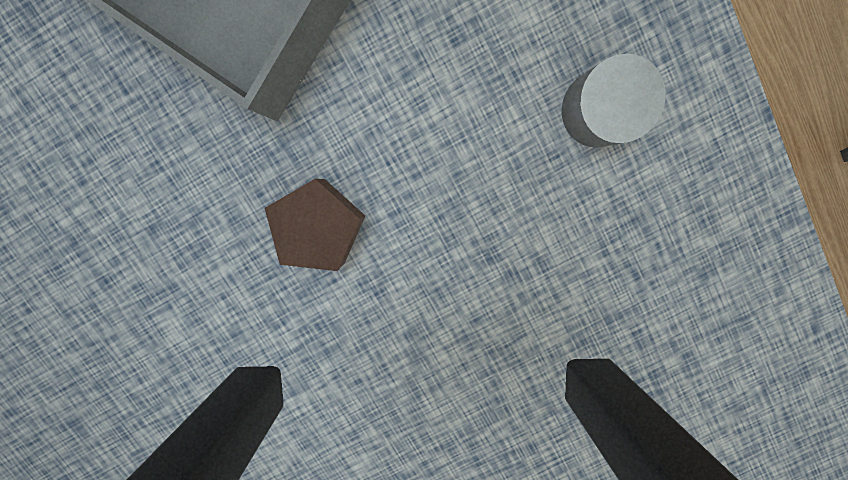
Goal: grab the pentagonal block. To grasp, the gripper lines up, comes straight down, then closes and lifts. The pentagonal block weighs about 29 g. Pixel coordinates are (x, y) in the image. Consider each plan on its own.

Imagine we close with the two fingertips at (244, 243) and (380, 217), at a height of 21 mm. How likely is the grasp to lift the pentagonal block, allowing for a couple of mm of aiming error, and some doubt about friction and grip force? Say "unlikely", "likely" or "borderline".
borderline

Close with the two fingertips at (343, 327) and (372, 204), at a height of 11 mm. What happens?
A finger catches its edge, and pushes it aside.

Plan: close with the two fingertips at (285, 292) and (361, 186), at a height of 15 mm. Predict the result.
It's held firmly, and lifts cleanly.
